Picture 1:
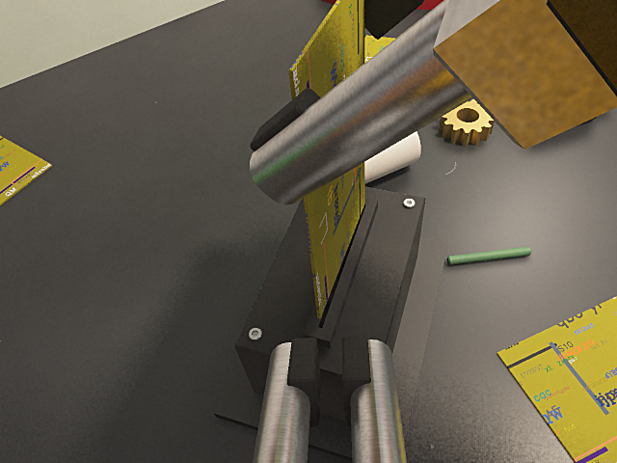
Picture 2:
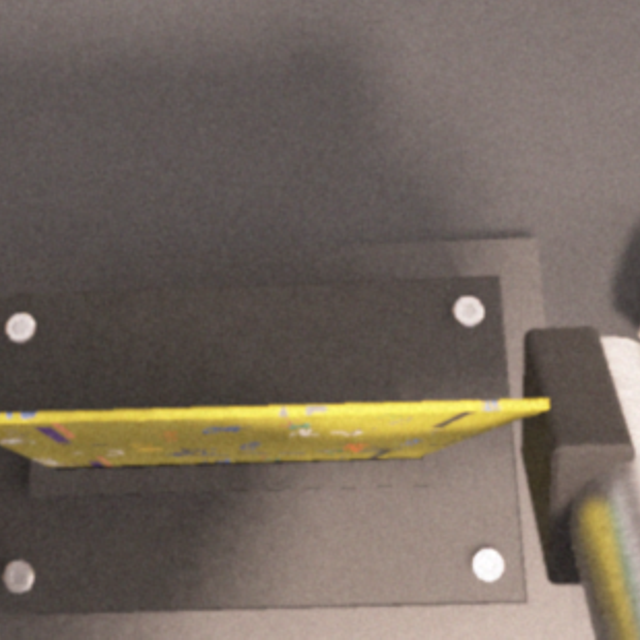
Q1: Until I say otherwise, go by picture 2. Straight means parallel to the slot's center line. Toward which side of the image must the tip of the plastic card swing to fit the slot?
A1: Right
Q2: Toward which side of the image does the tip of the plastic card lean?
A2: Left
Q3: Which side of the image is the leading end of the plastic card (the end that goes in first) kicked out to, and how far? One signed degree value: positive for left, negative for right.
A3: 4.6°
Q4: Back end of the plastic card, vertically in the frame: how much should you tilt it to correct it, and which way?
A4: 1.5°, down
